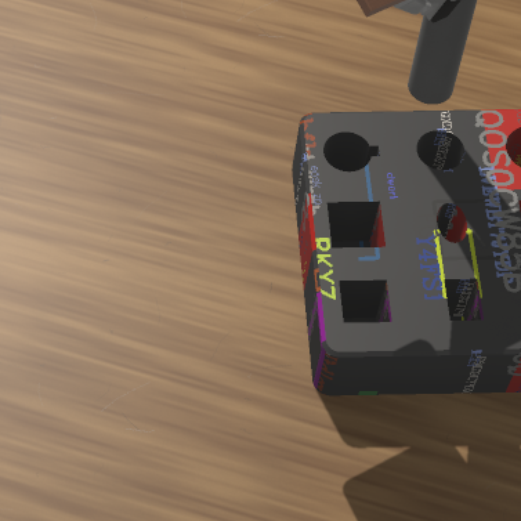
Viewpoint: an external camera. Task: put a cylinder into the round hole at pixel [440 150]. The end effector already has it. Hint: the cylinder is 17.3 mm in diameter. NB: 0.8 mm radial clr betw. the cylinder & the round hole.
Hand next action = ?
Shift the cylinder 10.4 mm to the right and 9.9 mm toward the viewer. Then slide it straight in.
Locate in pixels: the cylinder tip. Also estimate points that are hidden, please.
[429, 89]
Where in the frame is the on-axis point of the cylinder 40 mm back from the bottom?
[446, 23]
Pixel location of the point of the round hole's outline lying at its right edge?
[464, 156]
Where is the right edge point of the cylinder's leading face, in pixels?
[446, 94]
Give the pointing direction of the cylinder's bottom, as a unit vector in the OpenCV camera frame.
[0.01, 0.56, 0.83]
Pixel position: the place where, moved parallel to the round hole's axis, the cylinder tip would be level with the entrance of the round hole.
[420, 123]
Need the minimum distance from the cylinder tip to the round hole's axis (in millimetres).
14.4 mm
